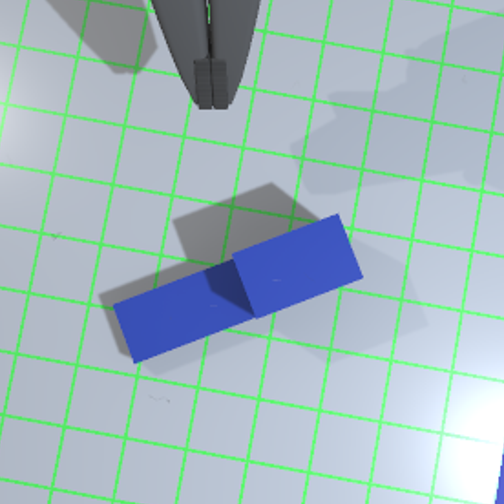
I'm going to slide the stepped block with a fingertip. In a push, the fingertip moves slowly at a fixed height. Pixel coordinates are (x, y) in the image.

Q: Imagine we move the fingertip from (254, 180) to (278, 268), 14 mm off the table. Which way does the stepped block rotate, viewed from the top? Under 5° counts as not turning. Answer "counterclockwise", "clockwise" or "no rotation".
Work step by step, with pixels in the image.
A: In the image, it goes mostly down.
The center of mass is at (264, 280).
The push's line passes right of the center of mass.
Pushing down, right of the center of mass, turns it clockwise.
Answer: clockwise
